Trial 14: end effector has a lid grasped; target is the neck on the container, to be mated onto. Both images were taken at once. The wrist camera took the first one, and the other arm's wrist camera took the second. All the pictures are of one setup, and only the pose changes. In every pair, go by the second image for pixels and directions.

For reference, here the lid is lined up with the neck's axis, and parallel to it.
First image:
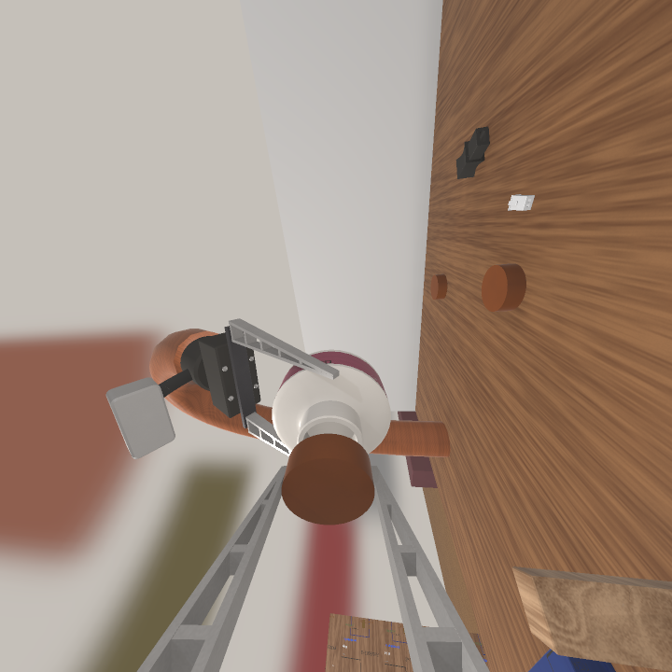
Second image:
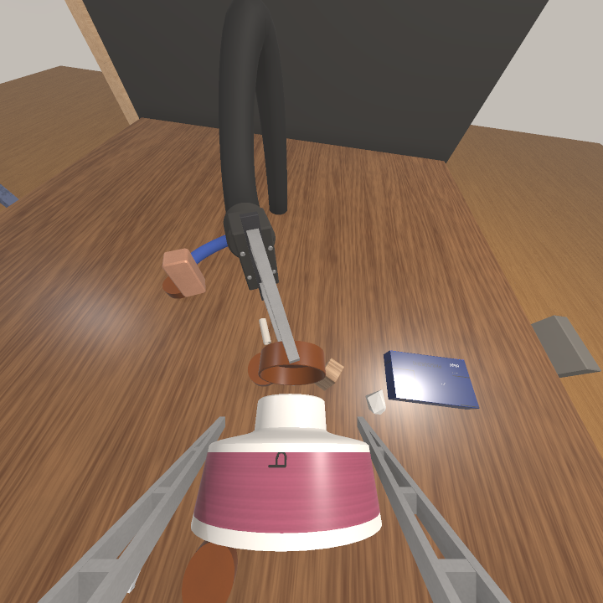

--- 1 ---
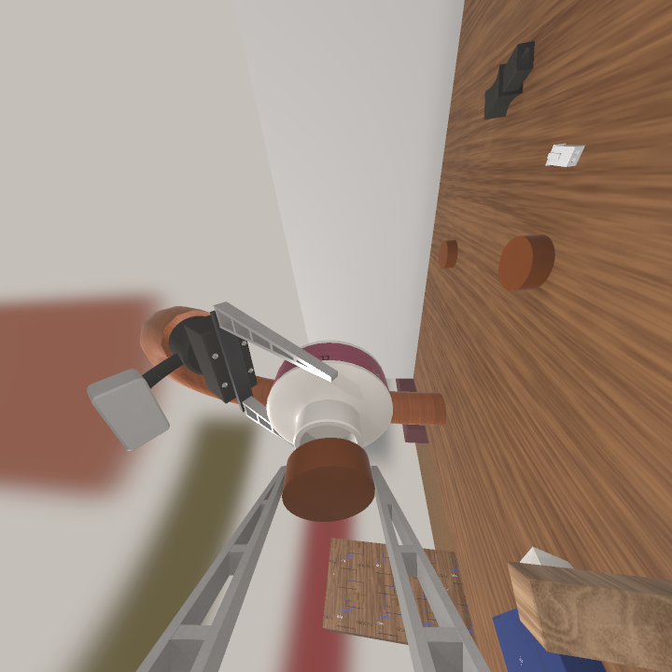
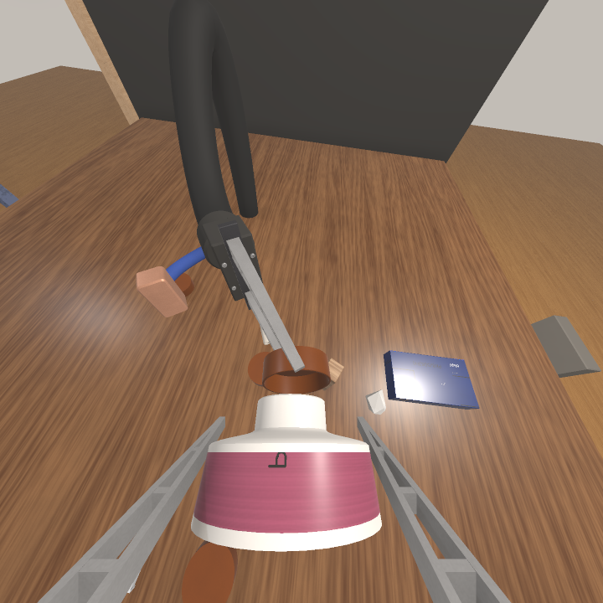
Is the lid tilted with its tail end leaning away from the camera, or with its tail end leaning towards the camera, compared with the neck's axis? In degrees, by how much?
4 deg away
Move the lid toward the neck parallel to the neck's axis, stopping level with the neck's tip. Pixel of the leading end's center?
(296, 401)

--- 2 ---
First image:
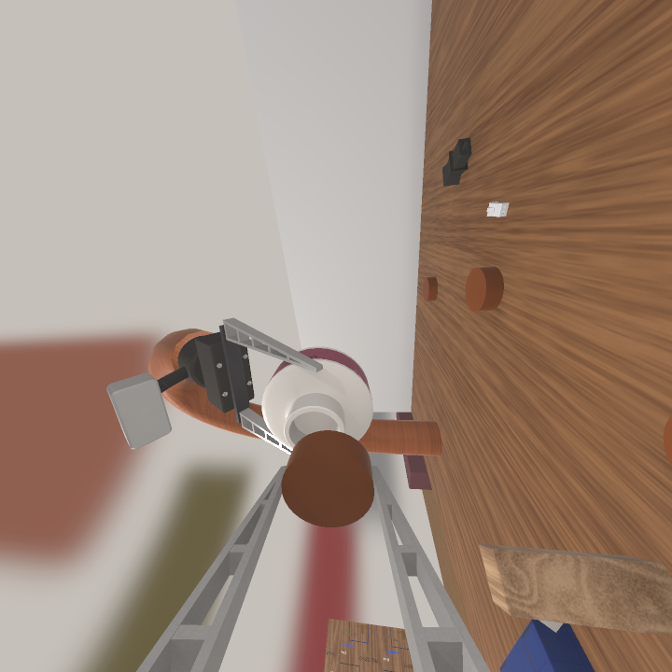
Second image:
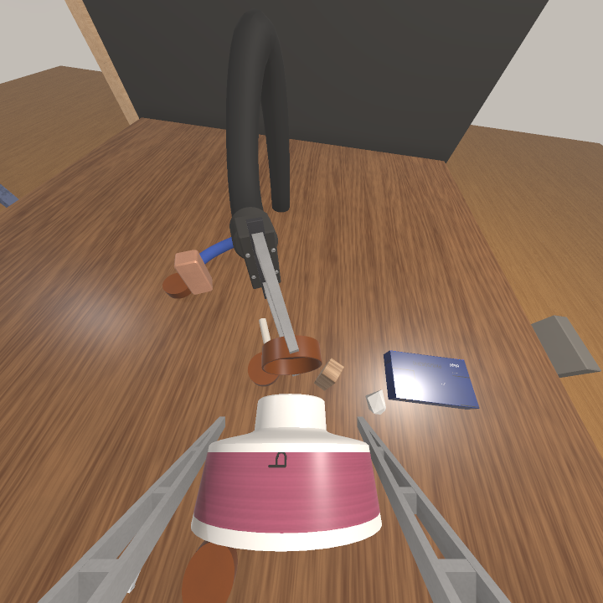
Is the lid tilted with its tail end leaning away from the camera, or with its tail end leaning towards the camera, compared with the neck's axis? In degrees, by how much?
3 deg towards
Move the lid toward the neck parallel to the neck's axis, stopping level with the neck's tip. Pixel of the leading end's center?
(291, 404)

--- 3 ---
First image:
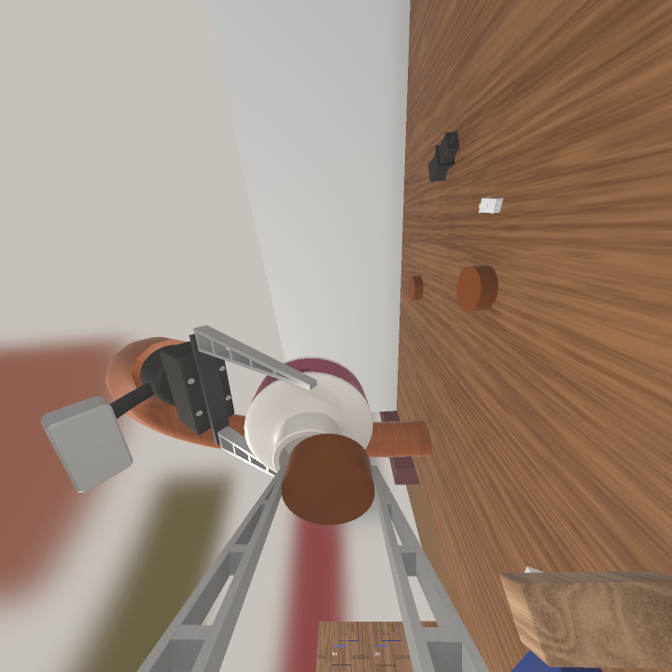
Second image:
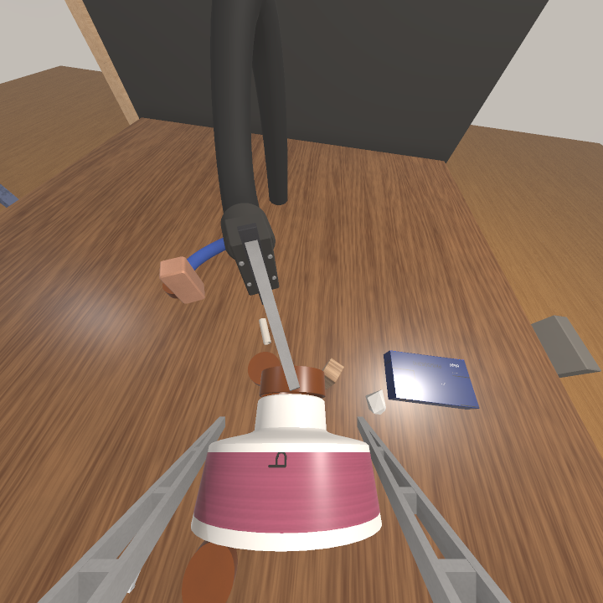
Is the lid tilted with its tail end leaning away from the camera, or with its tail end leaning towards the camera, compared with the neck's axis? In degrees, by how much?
5 deg towards
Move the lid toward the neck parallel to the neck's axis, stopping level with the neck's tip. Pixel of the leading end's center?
(292, 404)
